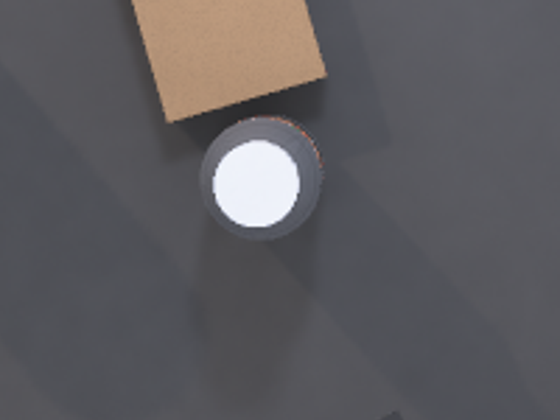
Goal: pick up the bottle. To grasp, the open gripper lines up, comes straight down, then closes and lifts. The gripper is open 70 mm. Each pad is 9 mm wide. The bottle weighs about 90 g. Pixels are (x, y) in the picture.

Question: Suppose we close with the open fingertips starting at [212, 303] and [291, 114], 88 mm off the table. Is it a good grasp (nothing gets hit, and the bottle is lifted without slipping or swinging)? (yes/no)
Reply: yes
